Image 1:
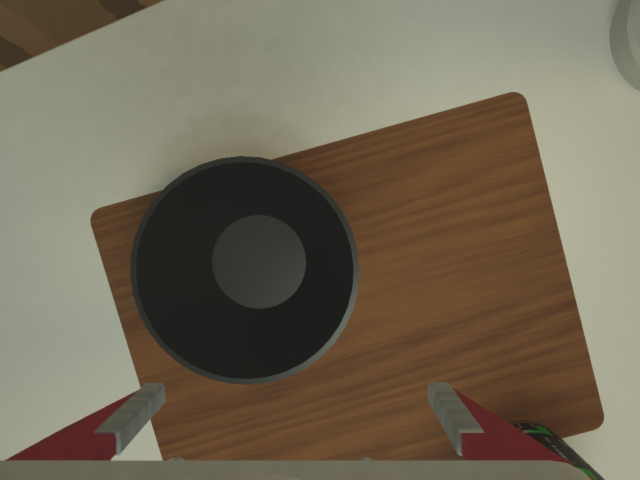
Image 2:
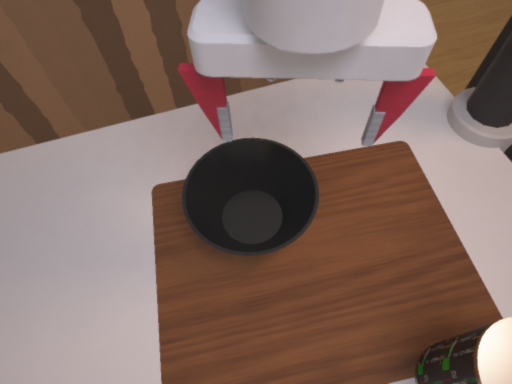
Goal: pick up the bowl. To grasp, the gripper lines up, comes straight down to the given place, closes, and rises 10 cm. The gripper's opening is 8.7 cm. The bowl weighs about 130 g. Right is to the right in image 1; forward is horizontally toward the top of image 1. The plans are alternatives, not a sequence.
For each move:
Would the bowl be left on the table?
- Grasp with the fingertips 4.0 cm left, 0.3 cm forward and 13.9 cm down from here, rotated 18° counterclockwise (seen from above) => Yes.
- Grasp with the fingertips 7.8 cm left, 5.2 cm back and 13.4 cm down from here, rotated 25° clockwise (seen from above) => Yes.
